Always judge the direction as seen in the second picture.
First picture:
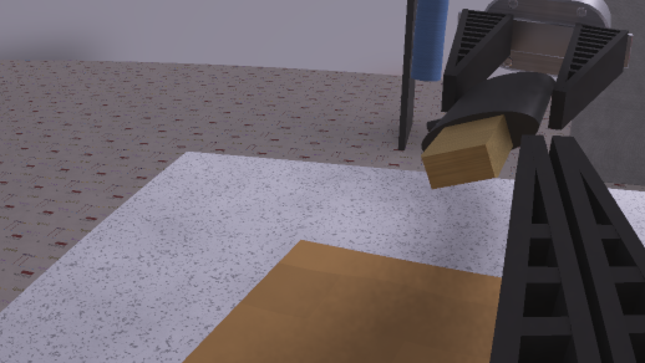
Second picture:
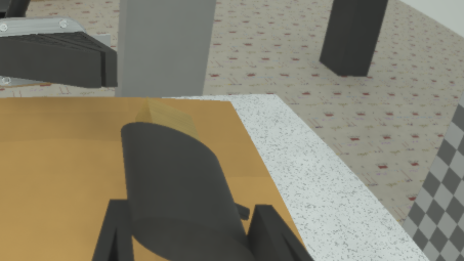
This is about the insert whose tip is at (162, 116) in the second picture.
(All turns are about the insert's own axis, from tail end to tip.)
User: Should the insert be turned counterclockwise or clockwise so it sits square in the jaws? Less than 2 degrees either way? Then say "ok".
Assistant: Counterclockwise
